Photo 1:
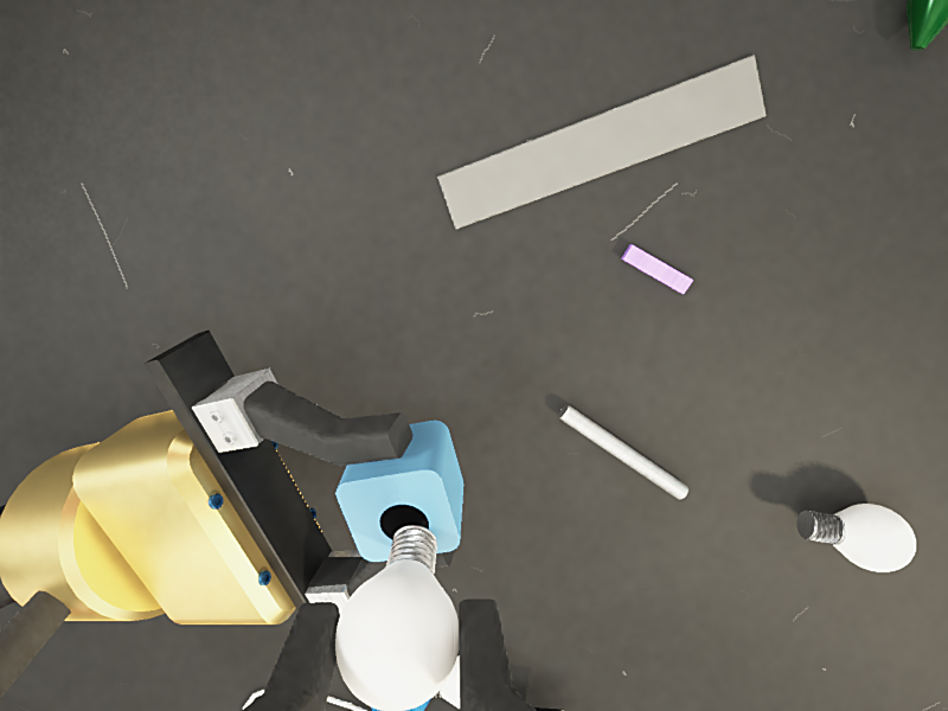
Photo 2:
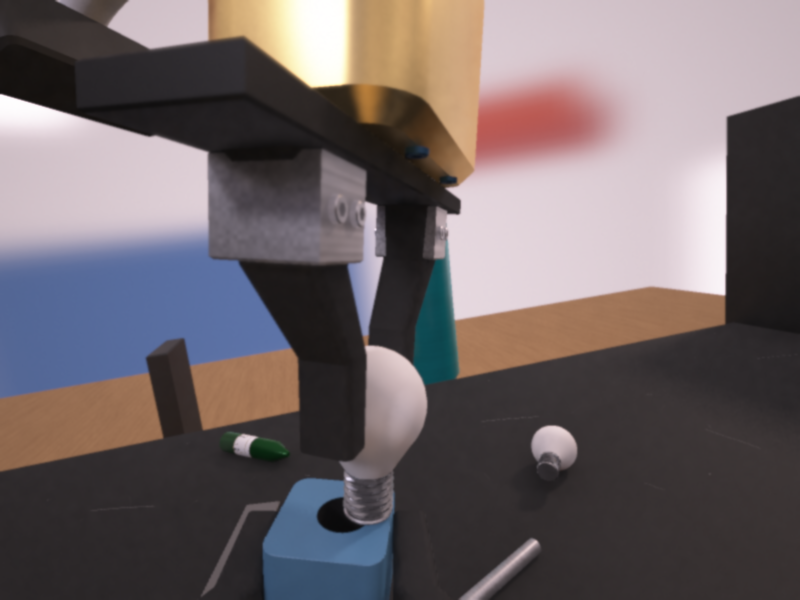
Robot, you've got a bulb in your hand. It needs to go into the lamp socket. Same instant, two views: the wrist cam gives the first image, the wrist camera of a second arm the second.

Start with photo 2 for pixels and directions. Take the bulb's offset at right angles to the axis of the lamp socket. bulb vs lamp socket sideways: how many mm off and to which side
6.7 mm, right
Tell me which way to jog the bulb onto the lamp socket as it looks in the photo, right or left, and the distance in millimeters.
Left, 6.7 millimeters
